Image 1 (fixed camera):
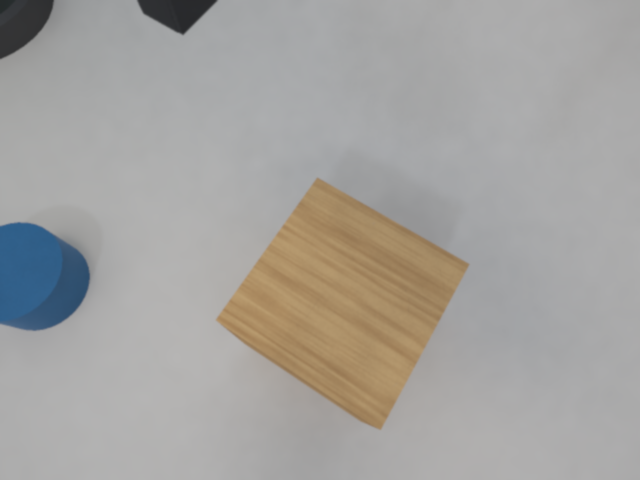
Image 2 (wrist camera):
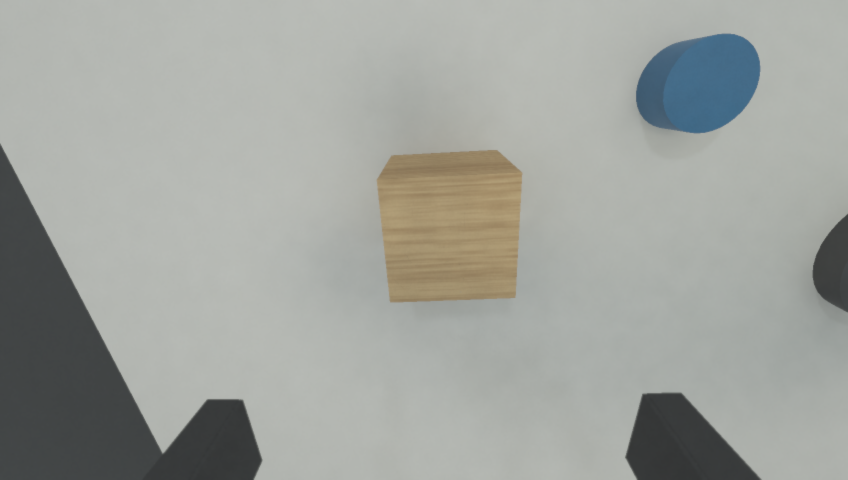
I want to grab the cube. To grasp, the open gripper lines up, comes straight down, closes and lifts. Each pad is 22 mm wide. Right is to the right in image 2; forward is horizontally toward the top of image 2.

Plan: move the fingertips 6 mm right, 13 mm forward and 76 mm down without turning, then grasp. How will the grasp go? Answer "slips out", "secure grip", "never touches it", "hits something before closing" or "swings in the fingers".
never touches it

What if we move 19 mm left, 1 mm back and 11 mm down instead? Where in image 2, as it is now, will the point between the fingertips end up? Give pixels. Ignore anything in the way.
(370, 394)

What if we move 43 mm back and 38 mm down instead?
(435, 419)

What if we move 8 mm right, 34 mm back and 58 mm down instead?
(453, 365)

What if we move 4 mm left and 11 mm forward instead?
(423, 395)
